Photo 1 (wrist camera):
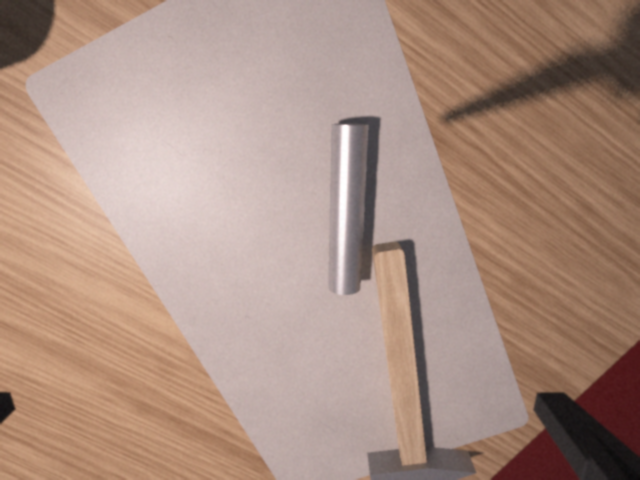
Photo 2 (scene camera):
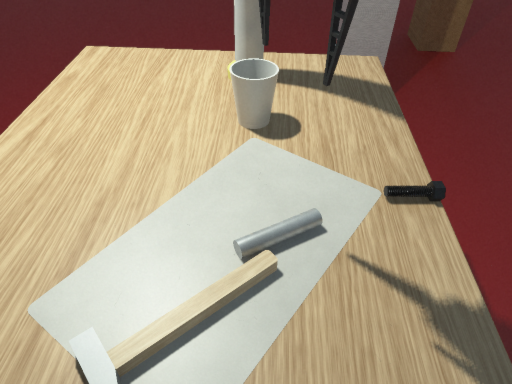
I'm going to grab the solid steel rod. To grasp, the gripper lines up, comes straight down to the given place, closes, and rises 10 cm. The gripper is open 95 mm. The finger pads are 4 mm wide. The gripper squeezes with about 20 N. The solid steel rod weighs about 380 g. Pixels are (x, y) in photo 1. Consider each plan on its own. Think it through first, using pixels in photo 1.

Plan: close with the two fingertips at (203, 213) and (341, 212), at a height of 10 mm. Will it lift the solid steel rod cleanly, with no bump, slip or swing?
Way in: a finger hits the solid steel rod at (347, 214).
Answer: No.

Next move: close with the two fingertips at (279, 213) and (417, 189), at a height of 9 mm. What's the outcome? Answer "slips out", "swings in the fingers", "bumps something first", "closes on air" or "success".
Way in: clear.
The fingers overlap it by 15 mm from their tips.
Width at the pads: 24 mm
Once gripped, the pads press on it about 10° from head-on.
Weight: about 380 g
Center of mass: (346, 211), 6 mm horizontally from the middle of where it's gripped
The pads can hold that.
Answer: success

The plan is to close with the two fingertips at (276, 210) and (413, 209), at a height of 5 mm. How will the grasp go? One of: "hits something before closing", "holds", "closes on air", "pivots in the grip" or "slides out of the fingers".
Way in: clear.
The fingers overlap it by 18 mm from their tips.
Width at the pads: 22 mm
Once gripped, the pads press on it head-on.
Weight: about 380 g
Center of mass: (346, 211), 1 mm horizontally from the middle of where it's gripped
The pads can hold that.
Answer: holds

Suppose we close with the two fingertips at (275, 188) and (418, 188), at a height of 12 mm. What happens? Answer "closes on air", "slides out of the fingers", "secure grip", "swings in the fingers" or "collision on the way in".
Way in: clear.
The fingers overlap it by 11 mm from their tips.
Width at the pads: 22 mm
Once gripped, the pads press on it about 5° from head-on.
Weight: about 380 g
Center of mass: (346, 211), 16 mm horizontally from the middle of where it's gripped
The pads can hold that.
Answer: secure grip

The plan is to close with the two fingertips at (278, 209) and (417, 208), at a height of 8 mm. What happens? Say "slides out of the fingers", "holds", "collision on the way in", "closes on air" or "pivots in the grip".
Way in: clear.
The fingers overlap it by 15 mm from their tips.
Width at the pads: 22 mm
Once gripped, the pads press on it head-on.
Weight: about 380 g
Center of mass: (346, 211), 1 mm horizontally from the middle of where it's gripped
The pads can hold that.
Answer: holds

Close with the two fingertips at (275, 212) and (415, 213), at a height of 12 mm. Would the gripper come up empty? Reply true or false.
Way in: clear.
The fingers overlap it by 11 mm from their tips.
Width at the pads: 22 mm
Once gripped, the pads press on it about 5° from head-on.
Weight: about 380 g
Center of mass: (346, 211), 1 mm horizontally from the middle of where it's gripped
The pads can hold that.
Answer: false
